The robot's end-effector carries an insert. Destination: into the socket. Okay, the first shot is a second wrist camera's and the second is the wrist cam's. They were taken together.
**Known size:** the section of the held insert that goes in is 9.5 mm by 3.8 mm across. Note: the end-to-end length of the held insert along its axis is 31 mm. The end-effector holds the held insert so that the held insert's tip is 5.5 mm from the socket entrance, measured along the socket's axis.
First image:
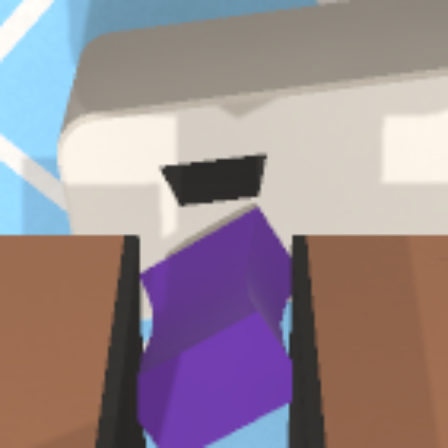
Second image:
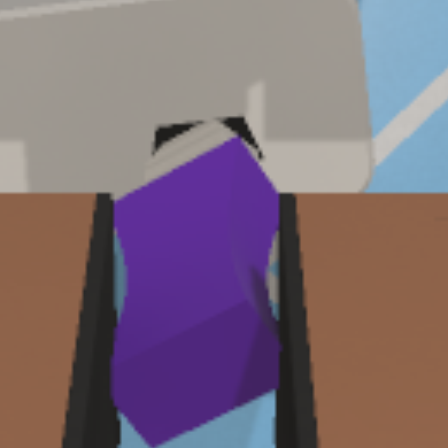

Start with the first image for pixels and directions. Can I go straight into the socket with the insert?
No. Tilt the insert's tail end 5° away from the camera, pivoting on its tip. Turn it 24° clockwise, as seen from its tail end. Move the insert 0.7 mm left and 2.7 mm toward the camera. Then slide it straight in.
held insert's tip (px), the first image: (222, 233)
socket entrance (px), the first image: (216, 181)
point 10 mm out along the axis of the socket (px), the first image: (214, 228)
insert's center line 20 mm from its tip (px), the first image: (217, 324)
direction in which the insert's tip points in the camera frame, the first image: [0.04, -0.37, 0.93]
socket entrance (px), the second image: (203, 143)
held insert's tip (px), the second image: (195, 141)
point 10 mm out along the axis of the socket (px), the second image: (202, 195)
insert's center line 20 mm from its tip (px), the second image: (196, 279)
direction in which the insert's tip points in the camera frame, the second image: [0.01, -0.53, 0.85]
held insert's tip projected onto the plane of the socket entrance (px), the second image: (195, 114)
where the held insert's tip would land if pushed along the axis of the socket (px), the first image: (222, 207)
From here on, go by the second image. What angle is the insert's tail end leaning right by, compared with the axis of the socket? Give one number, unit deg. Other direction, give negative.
+1
